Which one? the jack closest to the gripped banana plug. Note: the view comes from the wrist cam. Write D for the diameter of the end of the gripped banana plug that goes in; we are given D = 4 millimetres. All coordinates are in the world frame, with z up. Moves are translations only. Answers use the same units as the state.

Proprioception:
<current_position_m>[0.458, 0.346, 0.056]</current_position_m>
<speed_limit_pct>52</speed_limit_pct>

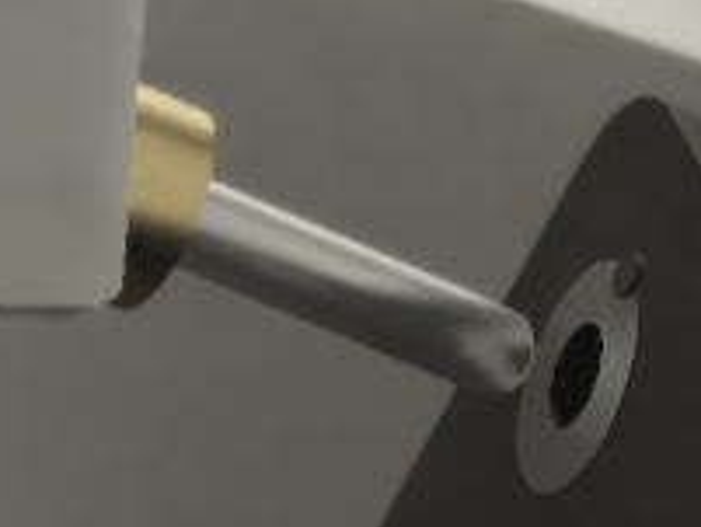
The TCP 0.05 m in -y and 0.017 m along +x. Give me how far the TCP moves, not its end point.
[0.017, -0.050, 0.000]
